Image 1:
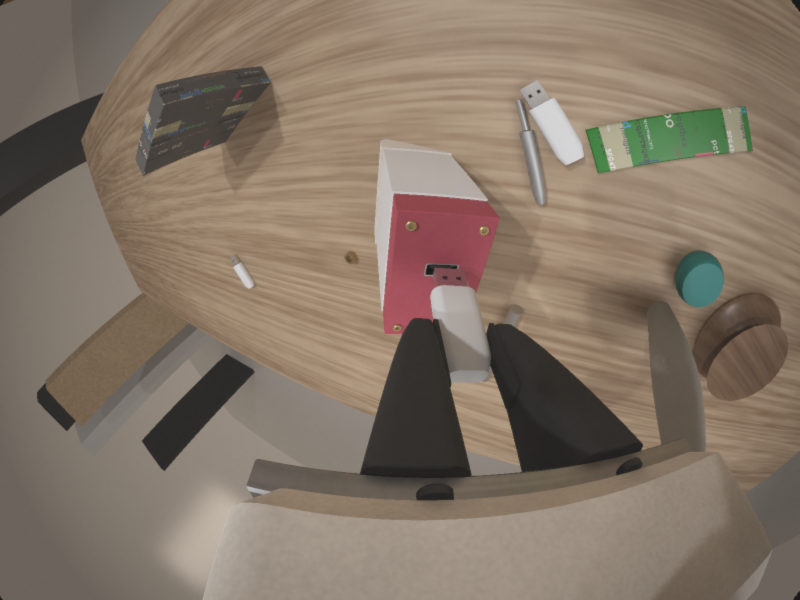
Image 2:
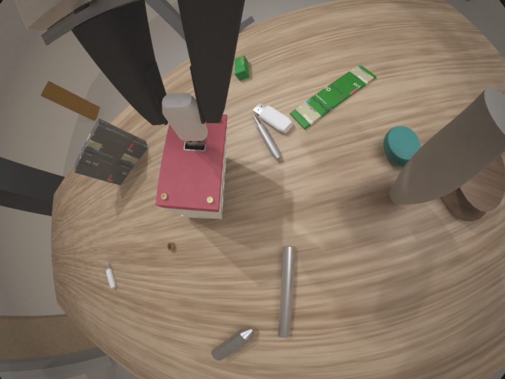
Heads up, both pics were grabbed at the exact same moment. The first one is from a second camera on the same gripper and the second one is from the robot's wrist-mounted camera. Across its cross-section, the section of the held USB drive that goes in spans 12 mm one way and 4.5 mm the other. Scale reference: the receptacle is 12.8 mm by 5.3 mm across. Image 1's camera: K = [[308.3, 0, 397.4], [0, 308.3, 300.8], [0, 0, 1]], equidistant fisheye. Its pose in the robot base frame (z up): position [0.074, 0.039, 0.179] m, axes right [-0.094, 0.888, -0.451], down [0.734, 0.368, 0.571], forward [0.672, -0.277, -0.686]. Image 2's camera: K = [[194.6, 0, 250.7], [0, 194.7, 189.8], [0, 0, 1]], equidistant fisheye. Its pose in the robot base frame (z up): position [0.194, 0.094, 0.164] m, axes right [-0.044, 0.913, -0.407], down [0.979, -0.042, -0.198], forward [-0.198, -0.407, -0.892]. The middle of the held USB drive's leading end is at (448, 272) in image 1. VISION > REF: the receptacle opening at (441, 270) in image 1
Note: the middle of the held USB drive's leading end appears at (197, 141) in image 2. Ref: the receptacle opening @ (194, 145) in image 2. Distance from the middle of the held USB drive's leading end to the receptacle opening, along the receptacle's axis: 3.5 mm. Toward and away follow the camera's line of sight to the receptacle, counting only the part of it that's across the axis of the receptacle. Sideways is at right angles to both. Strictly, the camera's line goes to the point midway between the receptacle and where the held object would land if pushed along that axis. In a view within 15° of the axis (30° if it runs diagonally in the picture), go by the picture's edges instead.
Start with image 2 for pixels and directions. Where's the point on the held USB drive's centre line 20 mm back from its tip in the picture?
(190, 127)

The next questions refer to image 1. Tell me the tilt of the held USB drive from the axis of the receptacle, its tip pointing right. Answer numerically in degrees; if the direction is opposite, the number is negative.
5

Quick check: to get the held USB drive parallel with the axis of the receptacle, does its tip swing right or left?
left

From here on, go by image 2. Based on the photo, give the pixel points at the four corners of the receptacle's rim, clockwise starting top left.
(185, 141), (205, 142), (204, 150), (184, 149)

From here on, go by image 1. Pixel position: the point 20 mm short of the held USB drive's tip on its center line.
(456, 310)

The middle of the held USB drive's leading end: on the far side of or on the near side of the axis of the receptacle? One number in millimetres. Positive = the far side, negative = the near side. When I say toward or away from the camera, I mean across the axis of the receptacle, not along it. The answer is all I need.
-1

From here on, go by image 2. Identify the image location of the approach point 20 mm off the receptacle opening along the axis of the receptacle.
(190, 130)

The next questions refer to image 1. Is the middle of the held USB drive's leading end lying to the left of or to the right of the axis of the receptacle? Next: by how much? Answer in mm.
2 mm right

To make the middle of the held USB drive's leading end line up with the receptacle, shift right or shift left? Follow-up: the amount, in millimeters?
2 mm left

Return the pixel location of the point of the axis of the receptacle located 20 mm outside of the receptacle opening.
(452, 304)

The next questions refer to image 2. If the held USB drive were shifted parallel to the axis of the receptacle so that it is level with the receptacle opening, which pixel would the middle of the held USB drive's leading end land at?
(197, 143)

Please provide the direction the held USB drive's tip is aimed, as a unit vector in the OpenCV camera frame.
[-0.07, 0.13, 0.99]

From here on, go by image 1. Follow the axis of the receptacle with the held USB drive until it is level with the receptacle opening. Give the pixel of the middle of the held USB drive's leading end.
(446, 267)

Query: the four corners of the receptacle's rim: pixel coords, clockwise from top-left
(427, 264), (458, 265), (455, 275), (425, 274)

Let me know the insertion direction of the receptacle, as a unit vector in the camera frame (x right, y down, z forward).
[-0.09, -0.68, 0.73]

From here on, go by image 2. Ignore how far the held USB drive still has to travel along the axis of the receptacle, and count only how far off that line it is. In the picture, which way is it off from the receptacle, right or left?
right

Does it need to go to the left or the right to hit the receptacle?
left
